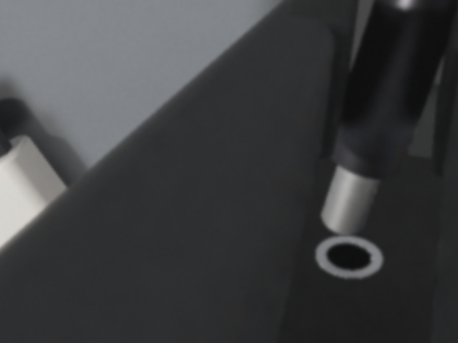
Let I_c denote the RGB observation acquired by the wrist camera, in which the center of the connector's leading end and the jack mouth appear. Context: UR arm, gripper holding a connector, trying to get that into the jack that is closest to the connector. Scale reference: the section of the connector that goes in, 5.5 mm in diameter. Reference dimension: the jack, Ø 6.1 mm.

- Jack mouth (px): x=349, y=256
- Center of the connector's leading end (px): x=341, y=224
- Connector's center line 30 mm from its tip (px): x=410, y=22
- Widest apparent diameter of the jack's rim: 47 px
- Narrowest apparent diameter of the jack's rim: 28 px
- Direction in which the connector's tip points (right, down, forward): [-0.29, 0.87, 0.41]
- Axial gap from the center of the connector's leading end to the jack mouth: 6 mm
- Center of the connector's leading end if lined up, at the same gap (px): x=354, y=217
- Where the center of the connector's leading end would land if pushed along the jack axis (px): x=335, y=264
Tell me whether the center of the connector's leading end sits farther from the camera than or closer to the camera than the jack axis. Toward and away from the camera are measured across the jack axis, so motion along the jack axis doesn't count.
Closer
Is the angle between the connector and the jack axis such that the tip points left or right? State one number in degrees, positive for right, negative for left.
-9
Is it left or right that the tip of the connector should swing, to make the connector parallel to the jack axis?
Right
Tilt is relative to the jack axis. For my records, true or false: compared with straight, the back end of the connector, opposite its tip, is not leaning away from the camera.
True
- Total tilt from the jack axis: 9°
